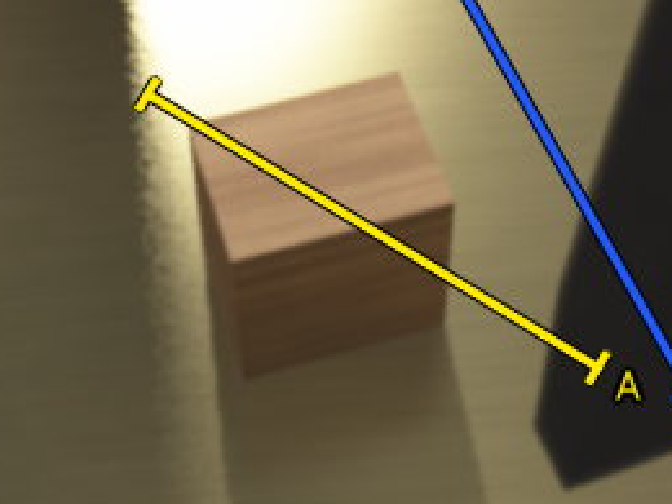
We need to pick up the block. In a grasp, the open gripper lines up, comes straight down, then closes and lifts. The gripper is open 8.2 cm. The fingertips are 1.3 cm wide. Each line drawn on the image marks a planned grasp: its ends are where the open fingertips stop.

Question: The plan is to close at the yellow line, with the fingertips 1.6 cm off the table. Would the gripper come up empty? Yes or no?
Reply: No
